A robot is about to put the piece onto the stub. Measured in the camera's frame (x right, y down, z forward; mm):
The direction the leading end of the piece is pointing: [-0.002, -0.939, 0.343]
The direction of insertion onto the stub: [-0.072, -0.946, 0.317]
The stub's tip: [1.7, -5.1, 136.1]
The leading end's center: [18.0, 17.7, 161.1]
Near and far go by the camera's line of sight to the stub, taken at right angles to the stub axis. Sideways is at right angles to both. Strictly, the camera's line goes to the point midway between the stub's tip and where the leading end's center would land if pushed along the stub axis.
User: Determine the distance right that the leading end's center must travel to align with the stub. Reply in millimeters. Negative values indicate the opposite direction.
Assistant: -12.5

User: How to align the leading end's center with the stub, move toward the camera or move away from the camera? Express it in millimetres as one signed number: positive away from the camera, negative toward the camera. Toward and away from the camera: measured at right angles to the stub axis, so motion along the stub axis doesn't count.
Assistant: -32.3

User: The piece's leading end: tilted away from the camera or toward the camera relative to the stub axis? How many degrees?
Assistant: away, 2°

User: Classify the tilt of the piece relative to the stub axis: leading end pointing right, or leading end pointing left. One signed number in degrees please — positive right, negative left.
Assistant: 4
